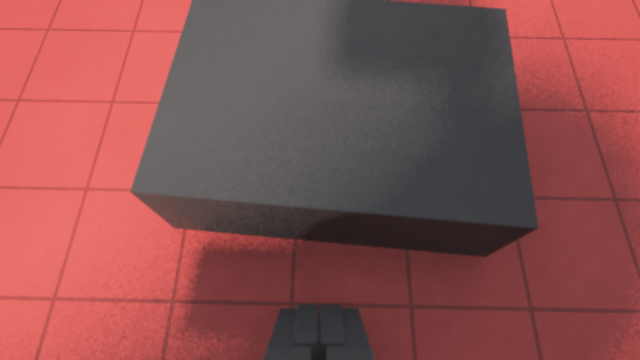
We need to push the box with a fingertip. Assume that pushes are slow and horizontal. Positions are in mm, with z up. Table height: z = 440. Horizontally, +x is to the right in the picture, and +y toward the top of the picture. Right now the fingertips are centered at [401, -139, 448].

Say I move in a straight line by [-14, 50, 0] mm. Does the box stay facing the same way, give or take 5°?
No.

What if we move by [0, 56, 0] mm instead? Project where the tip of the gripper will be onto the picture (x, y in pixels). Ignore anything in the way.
[319, 158]
